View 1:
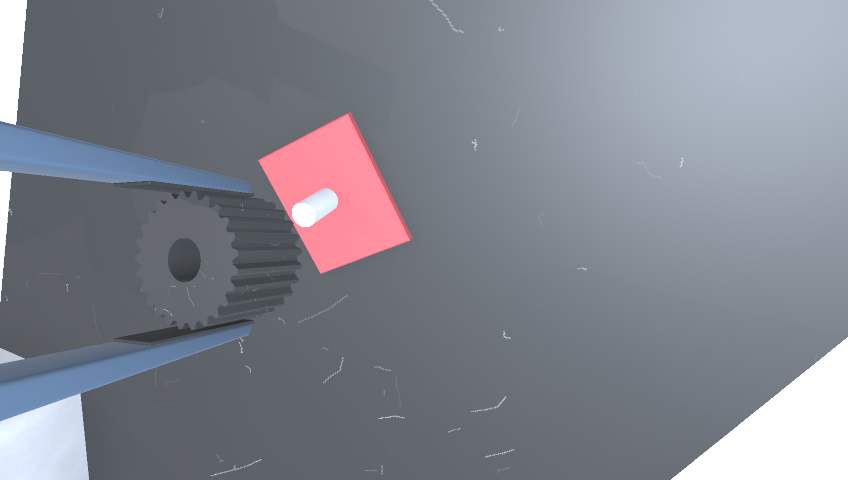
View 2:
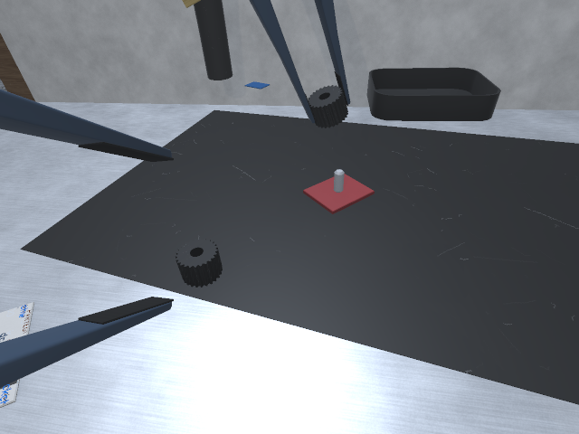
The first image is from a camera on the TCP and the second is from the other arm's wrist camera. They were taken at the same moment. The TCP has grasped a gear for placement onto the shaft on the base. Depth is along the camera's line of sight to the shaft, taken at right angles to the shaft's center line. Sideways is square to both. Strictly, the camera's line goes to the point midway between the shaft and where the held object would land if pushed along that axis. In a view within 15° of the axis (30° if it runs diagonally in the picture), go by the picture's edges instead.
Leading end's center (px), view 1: [253, 256]
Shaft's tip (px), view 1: [300, 216]
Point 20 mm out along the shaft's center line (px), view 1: [269, 236]
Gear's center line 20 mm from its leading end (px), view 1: [187, 259]
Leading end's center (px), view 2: [331, 116]
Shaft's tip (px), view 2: [339, 170]
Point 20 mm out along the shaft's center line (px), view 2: [340, 151]
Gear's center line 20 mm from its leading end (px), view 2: [324, 97]
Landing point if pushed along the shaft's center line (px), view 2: [329, 164]
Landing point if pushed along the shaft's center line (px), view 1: [333, 202]
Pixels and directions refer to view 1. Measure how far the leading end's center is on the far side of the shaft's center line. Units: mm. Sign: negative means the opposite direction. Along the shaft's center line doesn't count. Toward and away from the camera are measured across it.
-14.2
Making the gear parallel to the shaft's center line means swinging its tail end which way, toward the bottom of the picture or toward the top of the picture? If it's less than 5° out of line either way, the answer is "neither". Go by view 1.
Down
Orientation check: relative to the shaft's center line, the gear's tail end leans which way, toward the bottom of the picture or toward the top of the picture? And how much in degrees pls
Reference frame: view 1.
Up, 21.4°
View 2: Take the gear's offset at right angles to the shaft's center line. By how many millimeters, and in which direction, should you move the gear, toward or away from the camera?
10.6 mm toward the camera
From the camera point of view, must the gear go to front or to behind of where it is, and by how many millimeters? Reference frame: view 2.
To front, 10.6 mm
